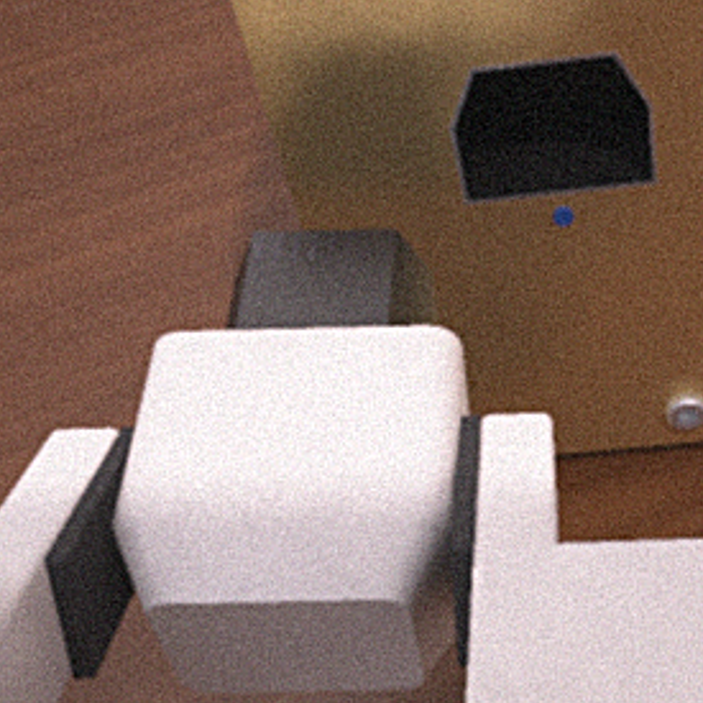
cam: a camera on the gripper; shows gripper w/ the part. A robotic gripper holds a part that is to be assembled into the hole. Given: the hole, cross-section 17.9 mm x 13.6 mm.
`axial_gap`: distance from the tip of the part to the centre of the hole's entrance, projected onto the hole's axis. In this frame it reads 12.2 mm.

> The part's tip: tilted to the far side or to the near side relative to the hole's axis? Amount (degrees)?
near side, 7°
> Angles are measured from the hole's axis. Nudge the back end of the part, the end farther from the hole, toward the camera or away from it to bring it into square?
Toward the camera
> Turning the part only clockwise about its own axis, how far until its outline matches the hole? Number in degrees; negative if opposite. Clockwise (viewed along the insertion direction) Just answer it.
-6
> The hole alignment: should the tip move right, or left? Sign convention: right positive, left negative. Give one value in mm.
+18
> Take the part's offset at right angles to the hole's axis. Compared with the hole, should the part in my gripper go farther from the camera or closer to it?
It should go closer to the camera.
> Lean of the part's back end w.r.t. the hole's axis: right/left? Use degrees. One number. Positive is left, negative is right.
-1
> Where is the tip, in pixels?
x=335, y=281
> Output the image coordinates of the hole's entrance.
x=552, y=129
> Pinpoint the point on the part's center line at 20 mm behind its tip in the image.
x=313, y=462
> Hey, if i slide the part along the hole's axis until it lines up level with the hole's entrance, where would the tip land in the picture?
x=349, y=203
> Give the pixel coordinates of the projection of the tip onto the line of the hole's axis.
x=554, y=206
